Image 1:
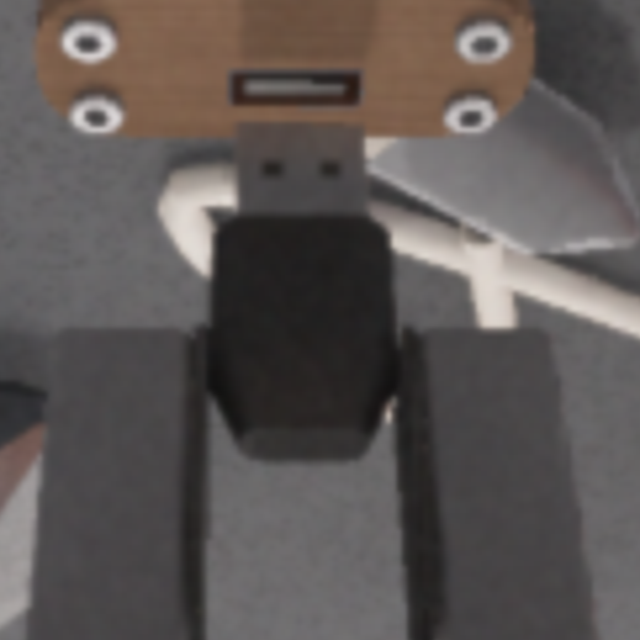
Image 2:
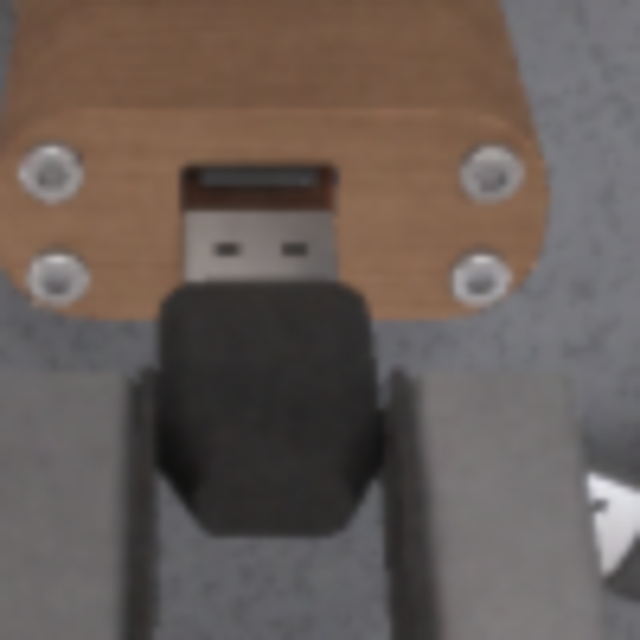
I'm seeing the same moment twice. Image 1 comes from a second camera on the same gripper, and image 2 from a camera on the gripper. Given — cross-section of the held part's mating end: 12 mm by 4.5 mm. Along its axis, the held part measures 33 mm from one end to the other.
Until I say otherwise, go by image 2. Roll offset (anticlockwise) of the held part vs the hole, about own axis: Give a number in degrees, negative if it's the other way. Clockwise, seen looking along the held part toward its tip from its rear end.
0
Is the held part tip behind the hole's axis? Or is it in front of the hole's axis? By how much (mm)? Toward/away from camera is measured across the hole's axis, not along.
0 mm
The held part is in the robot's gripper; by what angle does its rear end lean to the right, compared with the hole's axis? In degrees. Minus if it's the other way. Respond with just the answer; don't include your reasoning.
0
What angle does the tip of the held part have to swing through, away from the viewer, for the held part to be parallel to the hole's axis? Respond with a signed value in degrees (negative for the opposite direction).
1
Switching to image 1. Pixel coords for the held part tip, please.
(299, 136)
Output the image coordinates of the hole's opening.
(295, 88)
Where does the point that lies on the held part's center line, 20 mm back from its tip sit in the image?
(302, 315)
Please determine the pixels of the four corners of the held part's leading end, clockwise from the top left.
(235, 120), (364, 121), (362, 151), (235, 150)
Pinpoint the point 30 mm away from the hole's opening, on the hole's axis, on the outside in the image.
(302, 357)
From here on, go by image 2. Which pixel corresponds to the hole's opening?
(258, 191)
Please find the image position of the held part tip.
(257, 231)
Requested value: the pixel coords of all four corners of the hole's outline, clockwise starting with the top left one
(183, 166), (334, 166), (332, 216), (183, 216)
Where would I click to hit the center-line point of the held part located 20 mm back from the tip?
(267, 388)
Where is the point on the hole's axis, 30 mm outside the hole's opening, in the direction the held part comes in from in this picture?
(269, 423)
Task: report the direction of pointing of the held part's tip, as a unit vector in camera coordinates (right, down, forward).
[-0.01, -0.63, 0.77]
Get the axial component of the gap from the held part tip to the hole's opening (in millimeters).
6
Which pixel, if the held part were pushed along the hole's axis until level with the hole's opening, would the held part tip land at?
(256, 191)
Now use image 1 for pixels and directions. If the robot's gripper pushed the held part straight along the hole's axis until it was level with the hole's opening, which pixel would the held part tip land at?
(298, 88)
